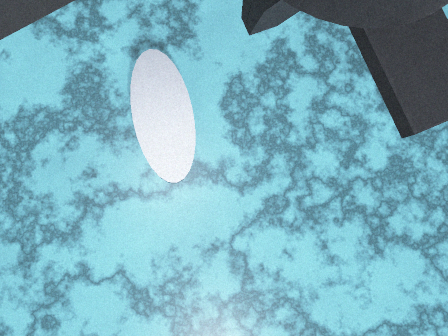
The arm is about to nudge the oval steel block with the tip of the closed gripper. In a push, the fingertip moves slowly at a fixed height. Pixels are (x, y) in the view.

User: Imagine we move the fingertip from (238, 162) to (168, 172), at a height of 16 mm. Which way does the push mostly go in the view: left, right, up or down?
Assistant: left

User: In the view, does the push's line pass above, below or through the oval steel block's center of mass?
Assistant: Below it

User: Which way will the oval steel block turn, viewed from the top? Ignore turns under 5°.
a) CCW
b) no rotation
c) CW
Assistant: c
